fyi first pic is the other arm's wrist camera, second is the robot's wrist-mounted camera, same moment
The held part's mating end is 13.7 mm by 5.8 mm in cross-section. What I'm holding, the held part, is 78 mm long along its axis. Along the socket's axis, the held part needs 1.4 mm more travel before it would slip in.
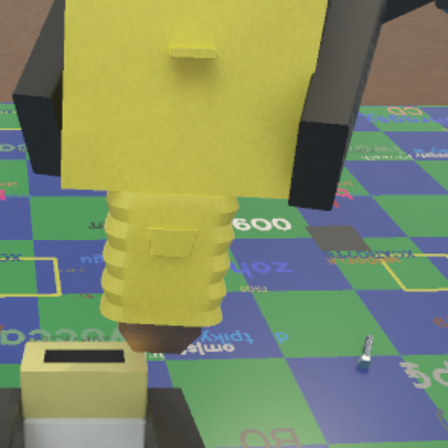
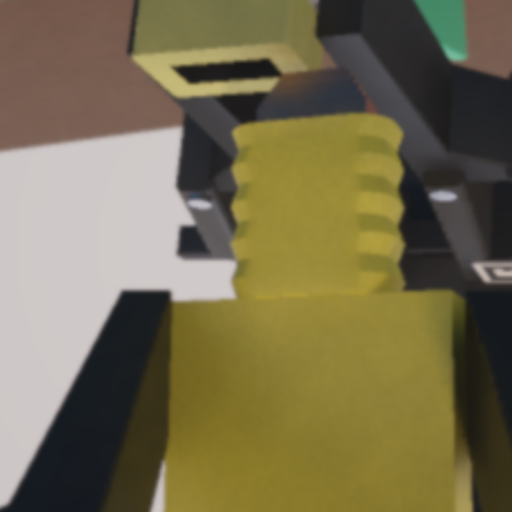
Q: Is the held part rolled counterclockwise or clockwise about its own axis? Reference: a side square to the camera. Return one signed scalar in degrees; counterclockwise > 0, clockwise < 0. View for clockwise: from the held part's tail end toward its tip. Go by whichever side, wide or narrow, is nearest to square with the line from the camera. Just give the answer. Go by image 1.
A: 5

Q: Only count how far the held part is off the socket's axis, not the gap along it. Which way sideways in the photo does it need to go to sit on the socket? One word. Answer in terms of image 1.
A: left

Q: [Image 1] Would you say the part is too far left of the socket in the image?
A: No

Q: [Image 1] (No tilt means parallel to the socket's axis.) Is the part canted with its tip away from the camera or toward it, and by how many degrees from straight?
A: Tip away from the camera, 5°

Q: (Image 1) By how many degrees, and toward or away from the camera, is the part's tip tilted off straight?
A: 5 degrees, away from the camera.

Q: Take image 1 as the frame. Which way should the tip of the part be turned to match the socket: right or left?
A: Right

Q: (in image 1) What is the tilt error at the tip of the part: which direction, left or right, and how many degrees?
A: Left, 3°

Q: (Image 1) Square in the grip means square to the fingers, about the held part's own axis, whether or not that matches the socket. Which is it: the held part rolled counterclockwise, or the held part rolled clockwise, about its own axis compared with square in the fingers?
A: counterclockwise
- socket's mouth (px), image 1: (84, 355)
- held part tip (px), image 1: (156, 348)
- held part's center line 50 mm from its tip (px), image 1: (188, 30)
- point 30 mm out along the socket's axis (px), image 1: (83, 180)
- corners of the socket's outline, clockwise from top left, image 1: (45, 349), (123, 349), (125, 363), (43, 362)
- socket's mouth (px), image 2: (227, 71)
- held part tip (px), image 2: (317, 74)
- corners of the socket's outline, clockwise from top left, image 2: (168, 65), (269, 57), (286, 77), (188, 84)
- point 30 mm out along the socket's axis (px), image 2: (204, 298)
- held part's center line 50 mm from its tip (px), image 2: (316, 485)
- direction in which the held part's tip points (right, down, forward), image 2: [0.01, -0.98, 0.18]
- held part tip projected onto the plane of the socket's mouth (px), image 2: (318, 64)
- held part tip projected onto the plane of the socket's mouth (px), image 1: (156, 355)
